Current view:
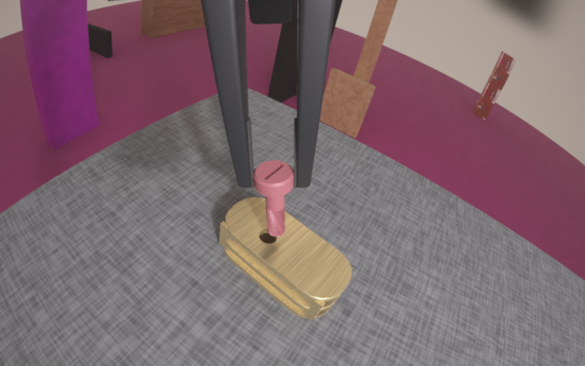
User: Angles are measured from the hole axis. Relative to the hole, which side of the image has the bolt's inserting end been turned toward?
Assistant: Right
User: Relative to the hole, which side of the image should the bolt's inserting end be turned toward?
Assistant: Left
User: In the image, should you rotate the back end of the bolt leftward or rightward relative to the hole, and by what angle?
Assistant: Rightward, 12°
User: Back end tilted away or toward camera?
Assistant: toward
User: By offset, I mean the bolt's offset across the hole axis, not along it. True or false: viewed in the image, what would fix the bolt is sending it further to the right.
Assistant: False
